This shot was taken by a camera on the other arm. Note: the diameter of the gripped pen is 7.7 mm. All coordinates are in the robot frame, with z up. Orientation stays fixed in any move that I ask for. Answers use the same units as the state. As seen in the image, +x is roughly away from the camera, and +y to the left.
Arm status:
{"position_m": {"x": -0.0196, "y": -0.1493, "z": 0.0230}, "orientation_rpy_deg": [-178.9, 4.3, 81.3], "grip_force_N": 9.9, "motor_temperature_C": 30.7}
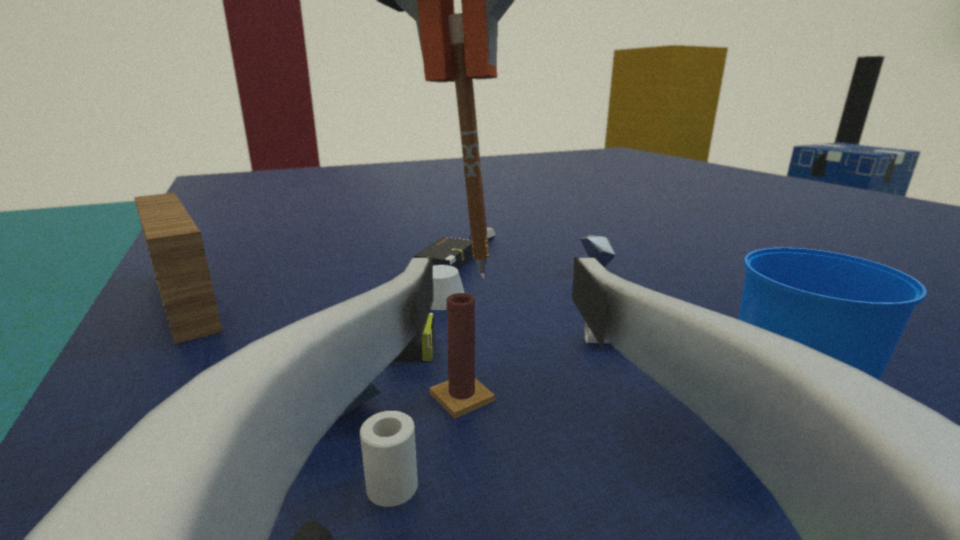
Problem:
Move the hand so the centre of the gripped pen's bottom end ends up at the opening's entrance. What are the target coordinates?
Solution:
{"x": -0.0390, "y": -0.1391, "z": 0.0210}
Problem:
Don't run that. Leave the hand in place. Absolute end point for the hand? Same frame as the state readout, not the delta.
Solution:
{"x": -0.0196, "y": -0.1493, "z": 0.0230}
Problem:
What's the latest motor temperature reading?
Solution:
30.7 C
